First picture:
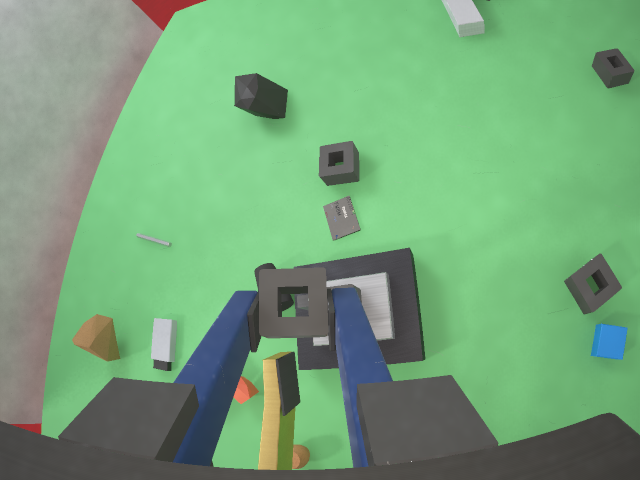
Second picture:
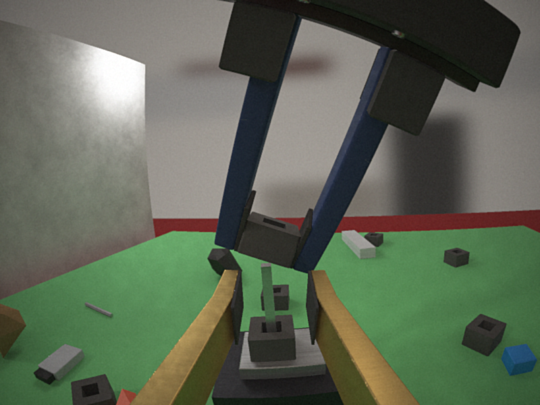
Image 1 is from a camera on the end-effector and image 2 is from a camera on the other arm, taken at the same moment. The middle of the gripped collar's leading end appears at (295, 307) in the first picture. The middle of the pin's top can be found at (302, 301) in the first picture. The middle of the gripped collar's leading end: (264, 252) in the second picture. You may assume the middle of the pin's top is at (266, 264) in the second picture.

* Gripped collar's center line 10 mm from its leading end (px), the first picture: (294, 304)
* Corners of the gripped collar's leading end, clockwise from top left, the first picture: (265, 278), (325, 276), (327, 337), (265, 338)
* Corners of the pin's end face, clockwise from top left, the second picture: (261, 263), (271, 262), (271, 266), (260, 266)
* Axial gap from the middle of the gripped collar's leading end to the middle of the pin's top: 9.2 mm
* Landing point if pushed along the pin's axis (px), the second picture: (266, 267)
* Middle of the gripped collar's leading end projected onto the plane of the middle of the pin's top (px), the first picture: (303, 309)
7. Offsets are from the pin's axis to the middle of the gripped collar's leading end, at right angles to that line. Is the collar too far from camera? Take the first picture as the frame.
No
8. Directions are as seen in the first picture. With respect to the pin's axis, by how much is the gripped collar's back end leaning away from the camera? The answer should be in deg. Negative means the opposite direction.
-20.5
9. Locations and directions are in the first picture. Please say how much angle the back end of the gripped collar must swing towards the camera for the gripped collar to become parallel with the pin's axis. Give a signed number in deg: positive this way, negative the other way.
-20.5
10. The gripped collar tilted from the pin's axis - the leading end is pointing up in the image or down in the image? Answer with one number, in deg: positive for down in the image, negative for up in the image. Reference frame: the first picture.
+7.3
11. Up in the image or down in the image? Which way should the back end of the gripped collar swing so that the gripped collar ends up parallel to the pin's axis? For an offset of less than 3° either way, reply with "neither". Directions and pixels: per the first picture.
Down
